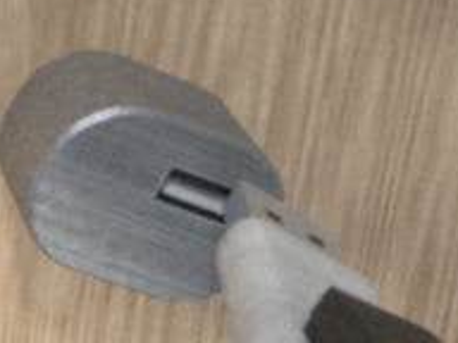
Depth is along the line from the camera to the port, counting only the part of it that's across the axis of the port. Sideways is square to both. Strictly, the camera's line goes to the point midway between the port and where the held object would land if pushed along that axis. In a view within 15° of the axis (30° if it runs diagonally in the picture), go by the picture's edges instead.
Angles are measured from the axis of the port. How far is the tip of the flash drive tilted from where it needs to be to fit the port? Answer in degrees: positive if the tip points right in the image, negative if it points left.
+10.5°
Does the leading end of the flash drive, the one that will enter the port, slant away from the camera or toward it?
away
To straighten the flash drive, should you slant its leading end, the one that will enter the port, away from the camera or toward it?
toward
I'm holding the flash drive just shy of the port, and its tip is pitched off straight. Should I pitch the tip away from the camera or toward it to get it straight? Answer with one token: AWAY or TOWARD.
TOWARD
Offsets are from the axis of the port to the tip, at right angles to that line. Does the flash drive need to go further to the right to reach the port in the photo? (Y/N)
N
